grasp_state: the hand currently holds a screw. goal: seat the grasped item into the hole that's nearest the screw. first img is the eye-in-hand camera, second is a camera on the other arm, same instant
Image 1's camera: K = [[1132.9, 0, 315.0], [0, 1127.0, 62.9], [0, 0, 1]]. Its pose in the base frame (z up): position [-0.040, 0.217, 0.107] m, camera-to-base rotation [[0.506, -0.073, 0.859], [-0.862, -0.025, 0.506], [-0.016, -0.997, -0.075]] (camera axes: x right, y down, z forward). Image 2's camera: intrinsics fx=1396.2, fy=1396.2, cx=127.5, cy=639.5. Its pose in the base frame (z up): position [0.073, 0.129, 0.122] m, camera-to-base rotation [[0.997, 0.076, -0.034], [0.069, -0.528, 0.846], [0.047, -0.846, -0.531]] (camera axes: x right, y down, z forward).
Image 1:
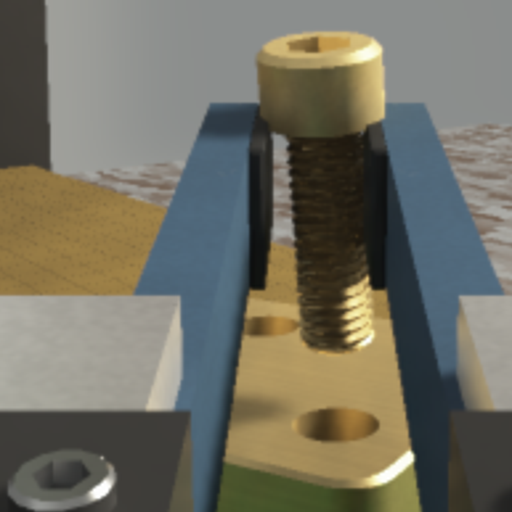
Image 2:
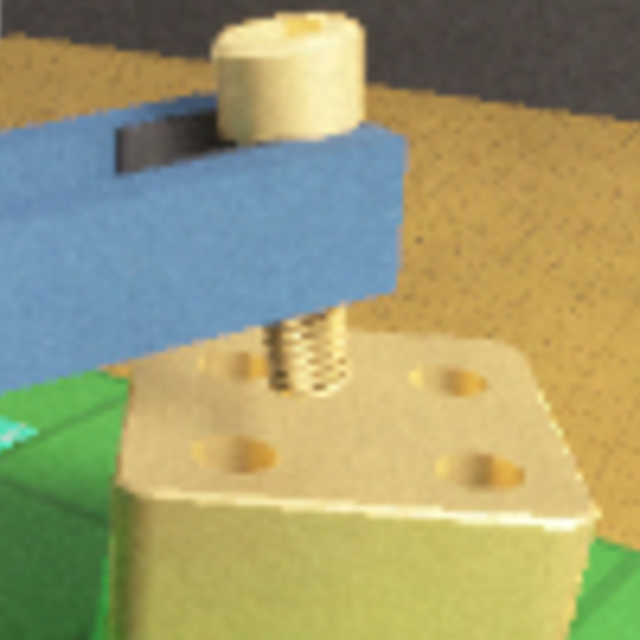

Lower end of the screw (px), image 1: (337, 337)
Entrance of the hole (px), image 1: (336, 424)
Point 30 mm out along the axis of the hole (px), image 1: (332, 186)
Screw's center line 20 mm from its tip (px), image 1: (328, 195)
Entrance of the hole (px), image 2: (235, 453)
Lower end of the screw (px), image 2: (308, 382)
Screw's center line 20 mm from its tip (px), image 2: (297, 217)
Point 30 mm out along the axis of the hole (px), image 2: (259, 202)
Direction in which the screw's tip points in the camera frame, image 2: [0.13, 0.82, 0.56]
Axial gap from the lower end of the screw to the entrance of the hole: 0.008 m
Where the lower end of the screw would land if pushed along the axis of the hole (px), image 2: (300, 444)
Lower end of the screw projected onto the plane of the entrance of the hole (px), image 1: (338, 397)
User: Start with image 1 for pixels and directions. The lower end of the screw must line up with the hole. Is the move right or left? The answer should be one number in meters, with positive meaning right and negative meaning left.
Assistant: 0.000
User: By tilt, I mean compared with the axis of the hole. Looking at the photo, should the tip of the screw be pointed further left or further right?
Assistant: It should be pointed further left.
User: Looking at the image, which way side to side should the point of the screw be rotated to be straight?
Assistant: Left
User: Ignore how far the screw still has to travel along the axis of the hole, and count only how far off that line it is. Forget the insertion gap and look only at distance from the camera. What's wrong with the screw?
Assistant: Too far from the camera.
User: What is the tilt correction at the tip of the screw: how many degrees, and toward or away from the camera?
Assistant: 10° toward the camera
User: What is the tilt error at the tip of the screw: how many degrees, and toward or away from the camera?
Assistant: 10° away from the camera
